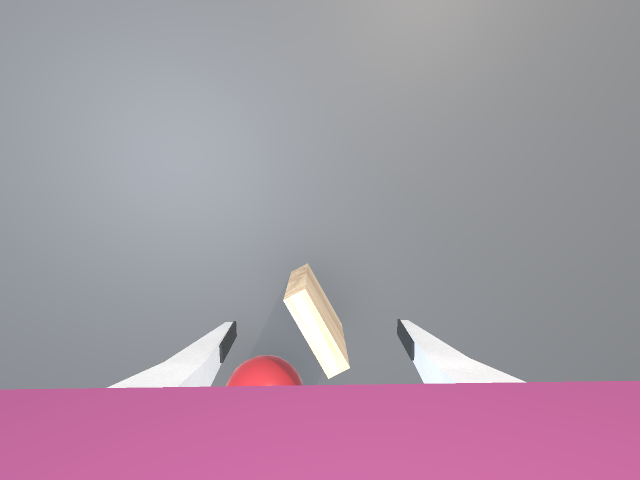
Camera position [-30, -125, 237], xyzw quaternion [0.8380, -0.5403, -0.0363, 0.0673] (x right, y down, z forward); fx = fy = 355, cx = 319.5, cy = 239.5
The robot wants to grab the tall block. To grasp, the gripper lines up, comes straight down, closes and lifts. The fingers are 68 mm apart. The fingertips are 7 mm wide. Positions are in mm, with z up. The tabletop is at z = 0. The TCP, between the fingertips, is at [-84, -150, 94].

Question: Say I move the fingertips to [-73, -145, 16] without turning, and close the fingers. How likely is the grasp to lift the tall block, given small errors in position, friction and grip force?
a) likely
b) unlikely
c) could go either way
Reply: b

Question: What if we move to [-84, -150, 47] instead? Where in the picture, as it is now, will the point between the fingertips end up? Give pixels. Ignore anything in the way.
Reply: [316, 294]

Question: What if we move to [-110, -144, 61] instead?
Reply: [285, 339]

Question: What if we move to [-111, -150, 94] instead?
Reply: [291, 381]

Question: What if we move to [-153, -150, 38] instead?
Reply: [270, 389]
